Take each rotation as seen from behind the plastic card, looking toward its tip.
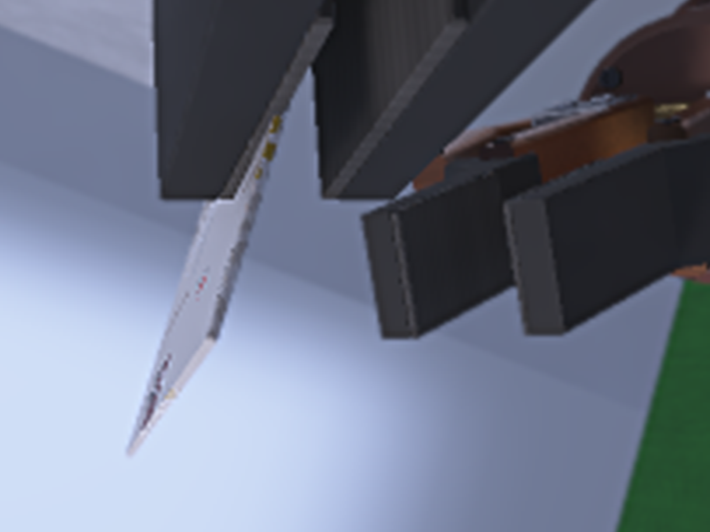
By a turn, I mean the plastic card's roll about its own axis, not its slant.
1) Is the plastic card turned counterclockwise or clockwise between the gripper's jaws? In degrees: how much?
19° clockwise
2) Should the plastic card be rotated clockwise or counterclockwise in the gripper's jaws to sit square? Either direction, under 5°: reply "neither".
Counterclockwise
